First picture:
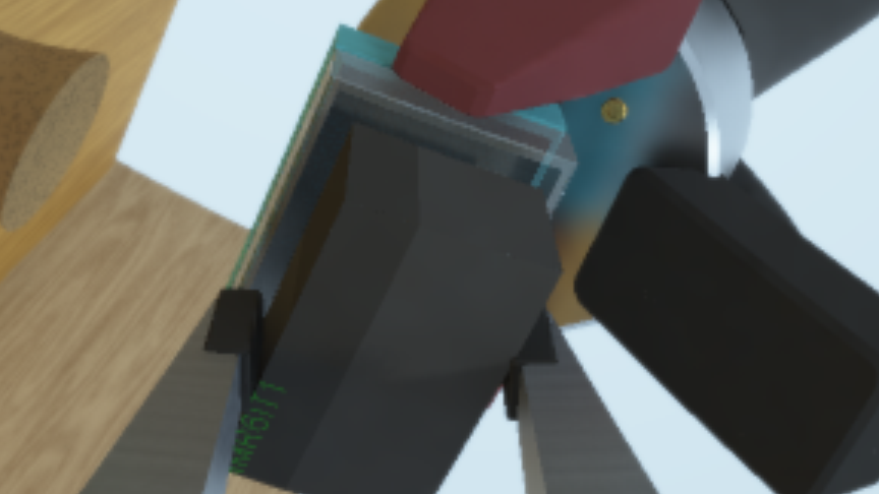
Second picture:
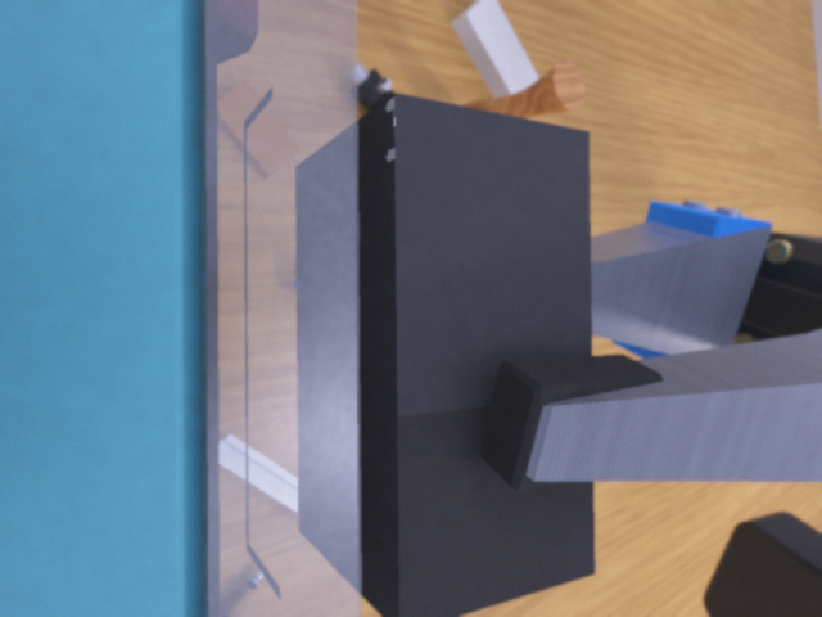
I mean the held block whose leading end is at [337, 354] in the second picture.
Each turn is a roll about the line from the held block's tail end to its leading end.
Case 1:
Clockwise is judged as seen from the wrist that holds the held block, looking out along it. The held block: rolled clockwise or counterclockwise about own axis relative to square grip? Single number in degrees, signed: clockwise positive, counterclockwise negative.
20.2
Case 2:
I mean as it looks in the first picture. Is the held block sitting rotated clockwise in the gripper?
Yes
